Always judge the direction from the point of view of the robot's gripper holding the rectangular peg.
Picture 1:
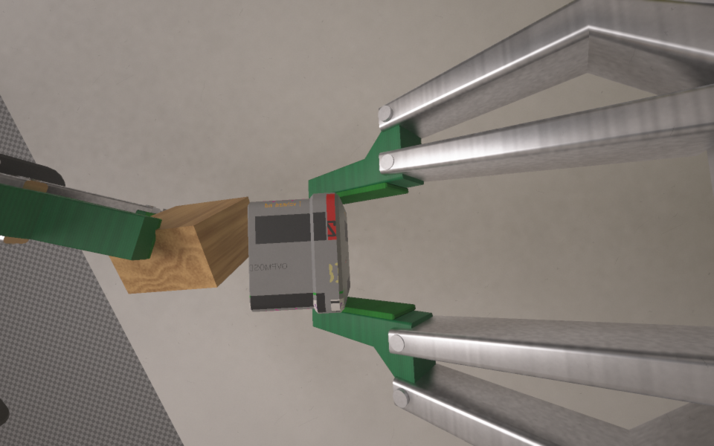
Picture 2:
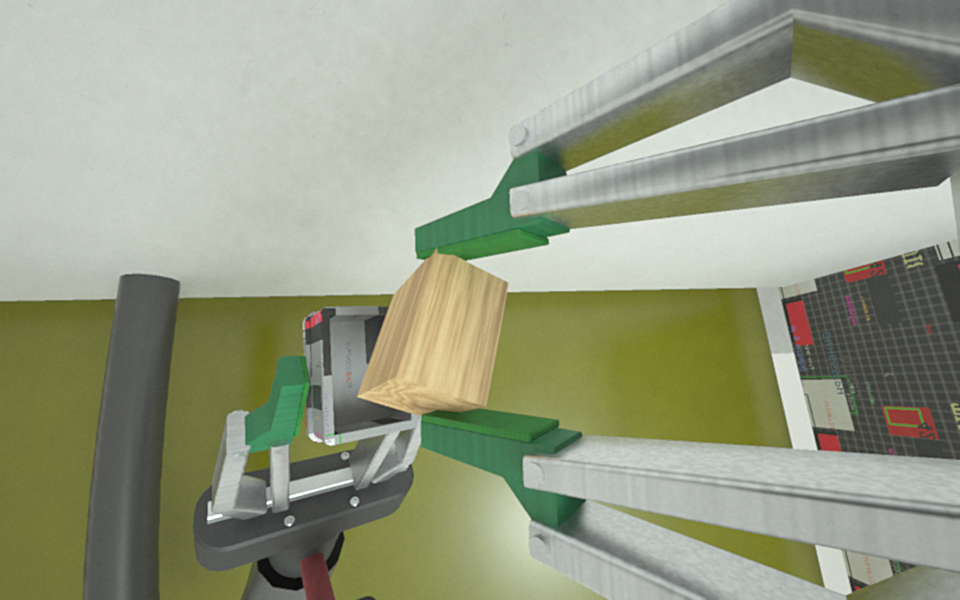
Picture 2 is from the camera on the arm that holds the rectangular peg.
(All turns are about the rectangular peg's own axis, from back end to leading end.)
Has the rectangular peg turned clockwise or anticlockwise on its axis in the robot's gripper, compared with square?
clockwise

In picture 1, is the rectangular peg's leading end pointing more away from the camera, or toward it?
toward

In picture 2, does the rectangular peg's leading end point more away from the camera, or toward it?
away

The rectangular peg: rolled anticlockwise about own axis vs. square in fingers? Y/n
no
